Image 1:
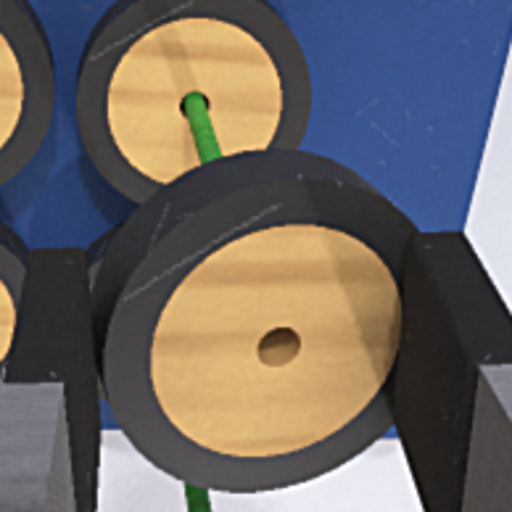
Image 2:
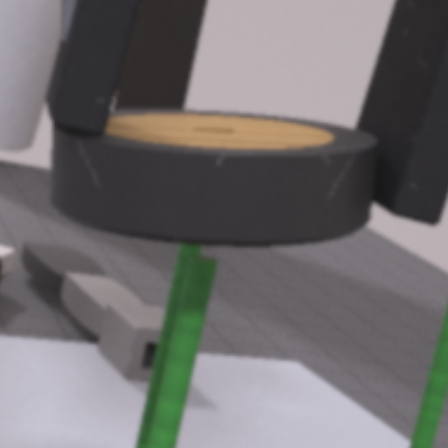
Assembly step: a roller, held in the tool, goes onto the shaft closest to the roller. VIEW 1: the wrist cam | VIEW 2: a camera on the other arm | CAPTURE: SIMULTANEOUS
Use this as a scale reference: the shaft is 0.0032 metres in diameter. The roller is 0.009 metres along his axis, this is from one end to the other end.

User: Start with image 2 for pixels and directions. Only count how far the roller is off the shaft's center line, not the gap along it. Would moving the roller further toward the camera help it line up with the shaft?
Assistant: Yes

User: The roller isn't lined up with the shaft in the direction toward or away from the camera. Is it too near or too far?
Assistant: Too far

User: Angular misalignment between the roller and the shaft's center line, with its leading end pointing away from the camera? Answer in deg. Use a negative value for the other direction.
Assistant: 2.5

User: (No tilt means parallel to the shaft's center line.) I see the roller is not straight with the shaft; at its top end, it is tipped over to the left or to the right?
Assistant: It is tipped to the left.

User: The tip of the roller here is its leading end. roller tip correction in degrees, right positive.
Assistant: -9.2
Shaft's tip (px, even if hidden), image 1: (244, 261)
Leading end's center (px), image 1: (250, 305)
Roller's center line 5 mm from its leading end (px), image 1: (265, 327)
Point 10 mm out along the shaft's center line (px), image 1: (257, 304)
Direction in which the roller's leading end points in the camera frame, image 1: [-0.23, -0.47, 0.85]
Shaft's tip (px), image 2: (204, 258)
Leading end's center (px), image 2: (209, 212)
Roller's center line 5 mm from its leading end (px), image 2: (211, 168)
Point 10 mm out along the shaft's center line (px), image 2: (224, 171)
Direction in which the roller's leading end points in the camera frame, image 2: [-0.05, 0.97, 0.24]
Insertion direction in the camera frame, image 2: [-0.21, 0.96, 0.21]
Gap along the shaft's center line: 5 mm
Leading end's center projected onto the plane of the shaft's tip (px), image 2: (200, 252)
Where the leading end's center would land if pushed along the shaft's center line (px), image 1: (244, 285)

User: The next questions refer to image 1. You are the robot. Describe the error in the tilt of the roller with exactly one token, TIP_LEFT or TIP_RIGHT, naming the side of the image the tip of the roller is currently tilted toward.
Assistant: TIP_LEFT

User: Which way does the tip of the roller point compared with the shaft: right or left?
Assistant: Left
